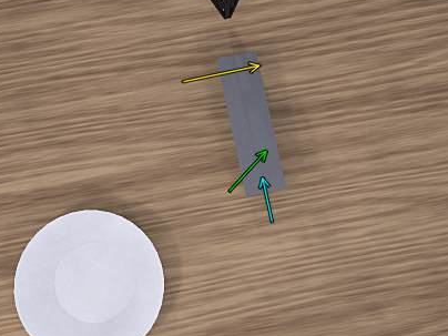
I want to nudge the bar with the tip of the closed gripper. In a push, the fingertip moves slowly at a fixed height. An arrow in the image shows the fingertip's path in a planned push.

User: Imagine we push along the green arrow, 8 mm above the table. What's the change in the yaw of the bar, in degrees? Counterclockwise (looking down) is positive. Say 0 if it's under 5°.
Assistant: 26
